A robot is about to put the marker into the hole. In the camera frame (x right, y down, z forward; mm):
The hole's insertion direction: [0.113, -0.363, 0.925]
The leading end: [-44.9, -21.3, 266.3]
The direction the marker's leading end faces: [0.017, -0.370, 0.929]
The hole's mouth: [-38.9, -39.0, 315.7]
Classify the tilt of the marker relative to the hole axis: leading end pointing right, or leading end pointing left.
left

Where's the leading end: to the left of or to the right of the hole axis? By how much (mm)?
0 mm

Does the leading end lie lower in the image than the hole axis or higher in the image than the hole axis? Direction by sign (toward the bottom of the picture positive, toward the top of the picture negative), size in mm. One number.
-2
